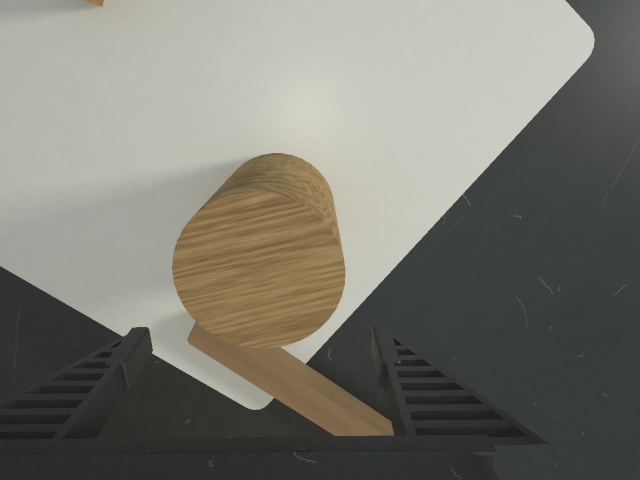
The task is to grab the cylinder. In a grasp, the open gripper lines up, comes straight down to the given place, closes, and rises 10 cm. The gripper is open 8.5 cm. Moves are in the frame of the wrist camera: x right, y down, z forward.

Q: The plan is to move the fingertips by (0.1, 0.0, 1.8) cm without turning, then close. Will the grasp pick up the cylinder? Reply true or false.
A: false

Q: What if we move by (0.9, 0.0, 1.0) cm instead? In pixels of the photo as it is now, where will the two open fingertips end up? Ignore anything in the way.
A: (182, 333) and (389, 331)

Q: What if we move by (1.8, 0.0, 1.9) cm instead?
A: (211, 328) and (407, 326)

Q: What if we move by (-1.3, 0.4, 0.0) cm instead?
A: (116, 349) and (337, 347)

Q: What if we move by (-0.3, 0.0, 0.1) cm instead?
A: (144, 338) and (363, 337)
